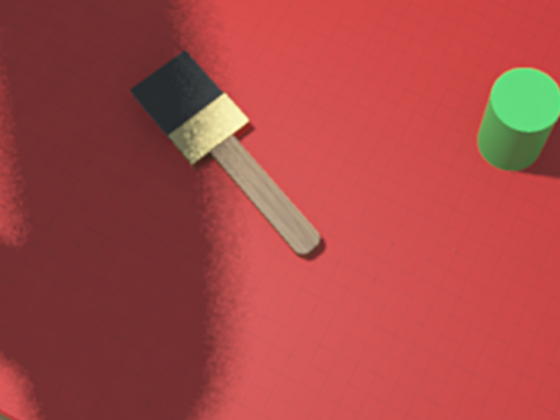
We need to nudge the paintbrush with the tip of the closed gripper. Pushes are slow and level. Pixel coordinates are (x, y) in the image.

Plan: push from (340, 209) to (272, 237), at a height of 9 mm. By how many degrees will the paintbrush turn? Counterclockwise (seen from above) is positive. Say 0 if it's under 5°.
-15
